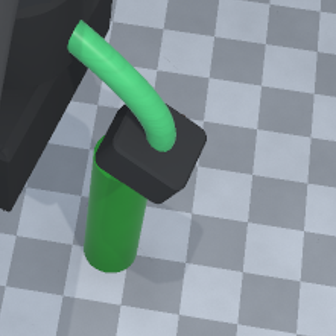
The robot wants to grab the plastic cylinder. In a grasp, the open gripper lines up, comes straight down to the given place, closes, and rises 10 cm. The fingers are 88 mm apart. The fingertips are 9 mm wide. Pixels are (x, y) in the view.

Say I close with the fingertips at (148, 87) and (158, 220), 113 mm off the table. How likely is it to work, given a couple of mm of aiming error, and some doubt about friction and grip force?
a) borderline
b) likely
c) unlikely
c
